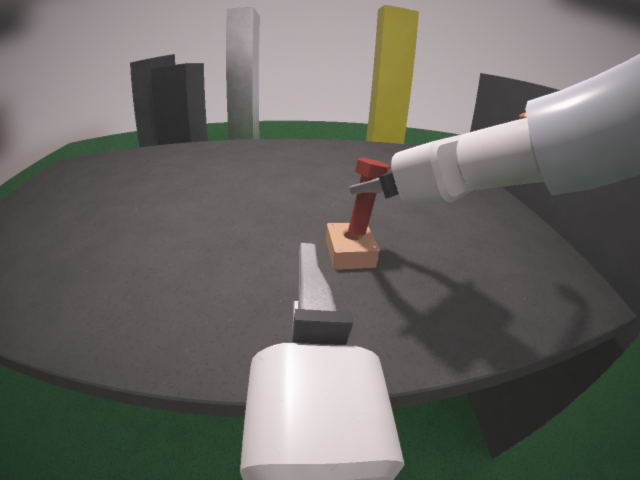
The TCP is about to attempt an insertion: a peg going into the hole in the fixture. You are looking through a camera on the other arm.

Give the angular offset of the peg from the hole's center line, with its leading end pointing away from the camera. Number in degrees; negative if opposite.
-9

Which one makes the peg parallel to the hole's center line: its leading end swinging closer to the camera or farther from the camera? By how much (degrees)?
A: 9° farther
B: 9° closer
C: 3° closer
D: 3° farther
A

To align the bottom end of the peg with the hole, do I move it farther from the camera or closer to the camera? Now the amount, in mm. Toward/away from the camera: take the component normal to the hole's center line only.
Unclear from this view: somewhere between 3.0 mm closer and 7.0 mm farther. A closer look or another angle would help.

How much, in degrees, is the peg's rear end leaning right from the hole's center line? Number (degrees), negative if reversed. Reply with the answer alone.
6

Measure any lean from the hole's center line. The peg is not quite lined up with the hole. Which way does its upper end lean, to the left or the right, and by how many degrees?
To the right, 6°

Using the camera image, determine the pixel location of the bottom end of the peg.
(357, 231)

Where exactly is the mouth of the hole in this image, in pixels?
(353, 234)

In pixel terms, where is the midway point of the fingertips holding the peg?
(364, 185)

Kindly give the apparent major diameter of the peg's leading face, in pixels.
18 px

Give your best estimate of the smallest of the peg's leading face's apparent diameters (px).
7 px

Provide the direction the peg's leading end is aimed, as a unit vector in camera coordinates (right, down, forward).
[-0.19, 0.89, 0.42]

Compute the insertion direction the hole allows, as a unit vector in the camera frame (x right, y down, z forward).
[-0.05, 0.83, 0.55]

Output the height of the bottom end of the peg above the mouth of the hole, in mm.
7.0 mm

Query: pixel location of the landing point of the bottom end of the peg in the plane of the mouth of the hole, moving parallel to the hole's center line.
(356, 236)

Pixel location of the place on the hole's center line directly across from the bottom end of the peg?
(353, 229)
